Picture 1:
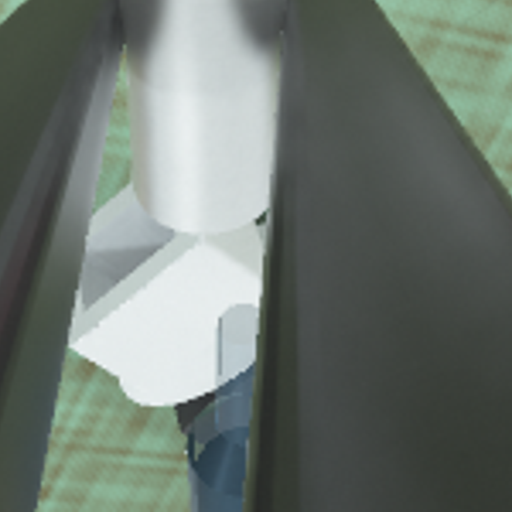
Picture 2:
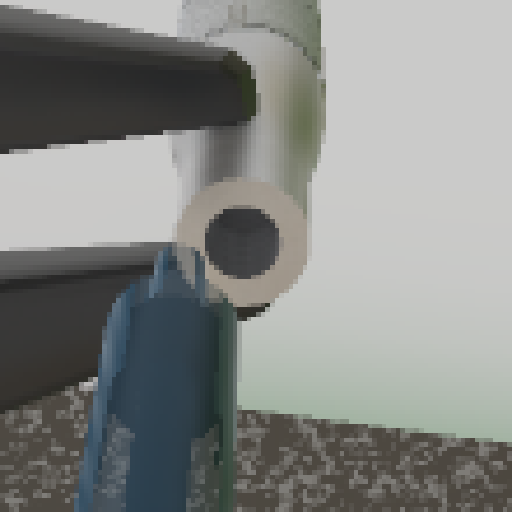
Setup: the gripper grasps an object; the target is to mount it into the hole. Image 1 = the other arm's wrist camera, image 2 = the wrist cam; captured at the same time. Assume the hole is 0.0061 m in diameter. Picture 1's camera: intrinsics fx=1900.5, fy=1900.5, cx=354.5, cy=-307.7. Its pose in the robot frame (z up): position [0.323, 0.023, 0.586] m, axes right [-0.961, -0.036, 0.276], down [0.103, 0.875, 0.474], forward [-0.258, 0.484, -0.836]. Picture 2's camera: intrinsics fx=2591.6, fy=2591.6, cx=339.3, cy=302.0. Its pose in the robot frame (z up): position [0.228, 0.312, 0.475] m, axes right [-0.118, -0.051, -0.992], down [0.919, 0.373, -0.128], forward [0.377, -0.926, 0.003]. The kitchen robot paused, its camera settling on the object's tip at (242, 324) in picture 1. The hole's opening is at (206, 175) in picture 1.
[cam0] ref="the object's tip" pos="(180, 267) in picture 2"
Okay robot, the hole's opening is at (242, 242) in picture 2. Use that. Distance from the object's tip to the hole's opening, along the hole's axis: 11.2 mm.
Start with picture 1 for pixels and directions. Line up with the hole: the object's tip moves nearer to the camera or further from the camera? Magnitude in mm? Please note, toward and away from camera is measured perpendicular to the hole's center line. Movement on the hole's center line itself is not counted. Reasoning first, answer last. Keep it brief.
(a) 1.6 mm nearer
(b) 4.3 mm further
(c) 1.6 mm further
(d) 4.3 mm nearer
Picture 1: tip at (242, 324), hole at (206, 175)
Picture 2: tip at (180, 267), hole at (242, 242)
Let g be the gap along the axis, d the offset away from picture 1's camera, and s the offset to the right in picture 1
s ≈ 2.5 mm
In picture 1 it looks 10.8 mm out along the axis: 0.67 g - 0.74 d + 0.01 s = 10.8
In picture 2 it looks -4.6 mm across the axis (right is positive): 0.99 d - 0.14 s = -4.6
Solving: g = 11.3 mm, d = -4.3 mm
Answer: b
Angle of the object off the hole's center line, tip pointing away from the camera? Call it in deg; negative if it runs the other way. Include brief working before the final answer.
Tip at (242, 324)
10 mm back along its center line: (245, 408)
If it were straight, that would be at (243, 408)
The difference has a component of 0.1 px further from the camera
At about 11.23 px/mm, that's 0.1 / 11.23 = 0.0 mm
Its rear end leans asin(0.0 / 10) = 0° that way
Answer: 0
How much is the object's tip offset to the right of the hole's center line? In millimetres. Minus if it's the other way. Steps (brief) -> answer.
Tip at (242, 324), hole at (206, 175)
Gap along the axis ≈ 11.2 mm
Pushed straight in, it lands at (241, 220)
Its miss has a component of 34.3 px to the right
Scale that way ≈ 13.99 px/mm
Offset = 34.3 / 13.99 = 2.5 mm
Answer: 2.5
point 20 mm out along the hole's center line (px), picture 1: (210, 353)
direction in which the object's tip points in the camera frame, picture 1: [0.01, -0.83, -0.55]
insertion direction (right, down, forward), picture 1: [0.03, -0.83, -0.55]
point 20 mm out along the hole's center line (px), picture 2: (239, 335)
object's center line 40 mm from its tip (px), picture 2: (157, 484)
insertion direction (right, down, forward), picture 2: [-0.02, -0.35, 0.93]
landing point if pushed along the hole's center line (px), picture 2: (185, 218)
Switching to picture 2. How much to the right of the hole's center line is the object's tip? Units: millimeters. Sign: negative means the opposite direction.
-4.6
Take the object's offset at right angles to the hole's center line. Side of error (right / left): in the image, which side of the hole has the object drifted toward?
Left
